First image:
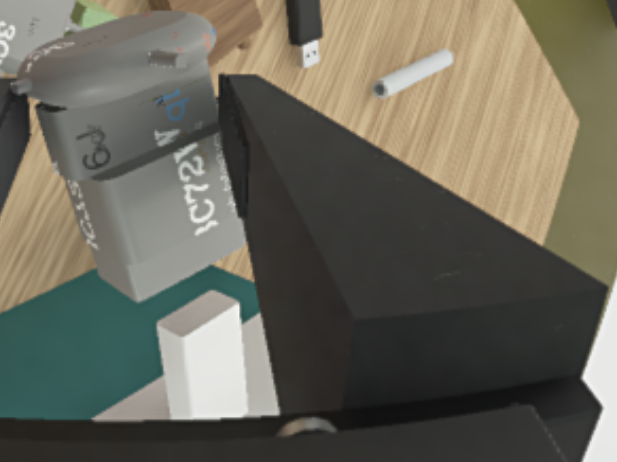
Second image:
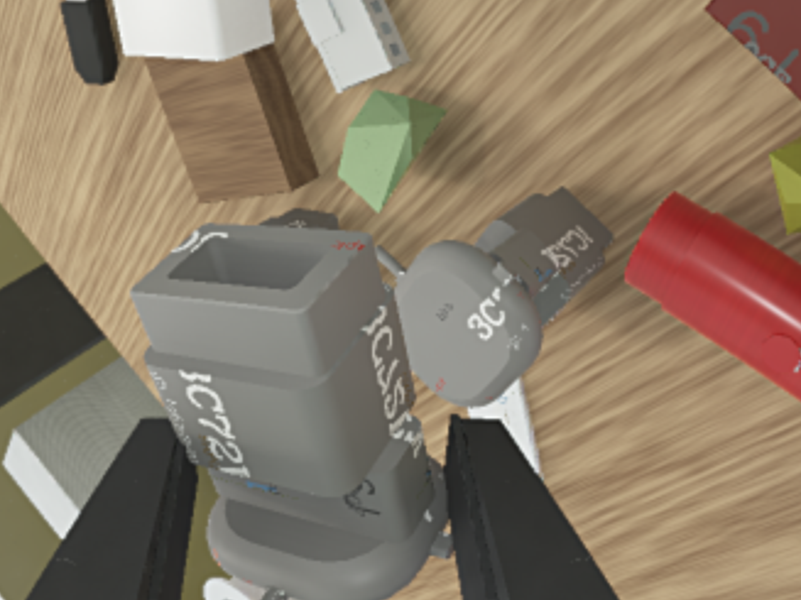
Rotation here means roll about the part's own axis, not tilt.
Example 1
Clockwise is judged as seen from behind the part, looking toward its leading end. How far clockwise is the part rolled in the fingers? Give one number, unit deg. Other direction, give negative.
-30
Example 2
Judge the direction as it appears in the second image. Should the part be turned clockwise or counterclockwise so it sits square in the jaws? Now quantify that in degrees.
30° counterclockwise
